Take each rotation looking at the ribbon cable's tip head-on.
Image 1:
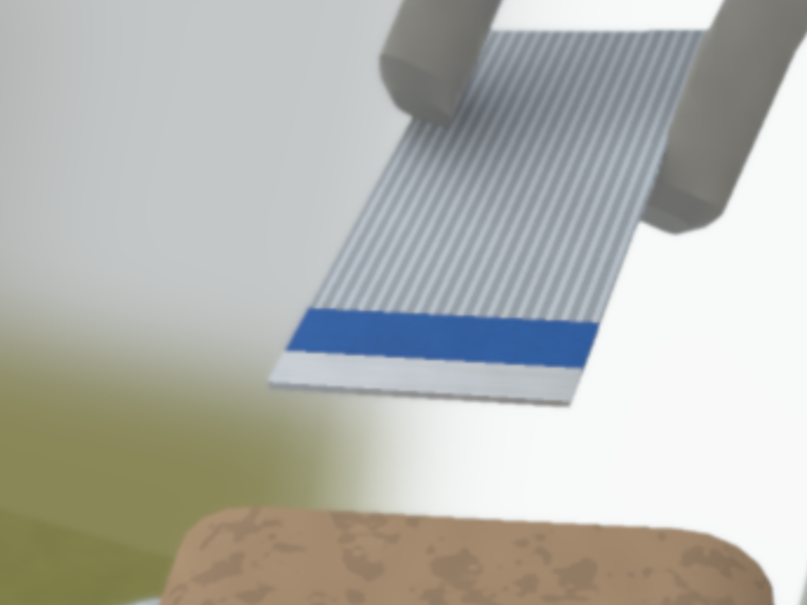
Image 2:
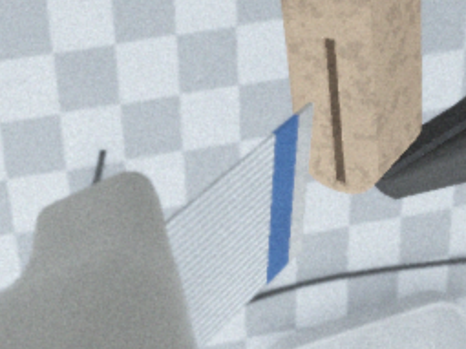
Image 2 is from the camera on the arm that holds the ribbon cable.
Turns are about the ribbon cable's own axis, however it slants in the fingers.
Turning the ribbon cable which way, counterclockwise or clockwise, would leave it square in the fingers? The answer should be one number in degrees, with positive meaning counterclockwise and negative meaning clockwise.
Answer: -27.9

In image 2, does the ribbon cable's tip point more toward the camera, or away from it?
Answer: Away

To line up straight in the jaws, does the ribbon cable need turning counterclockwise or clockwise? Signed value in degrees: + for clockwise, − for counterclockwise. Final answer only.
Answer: 27.9
